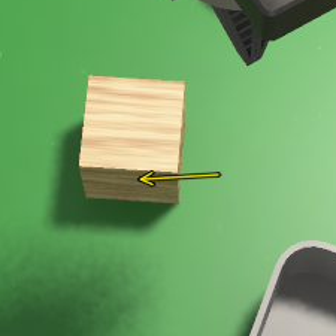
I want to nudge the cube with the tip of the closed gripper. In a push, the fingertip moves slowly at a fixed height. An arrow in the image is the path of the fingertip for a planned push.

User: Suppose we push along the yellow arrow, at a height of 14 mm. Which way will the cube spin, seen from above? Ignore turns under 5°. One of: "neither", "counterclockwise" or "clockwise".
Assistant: clockwise
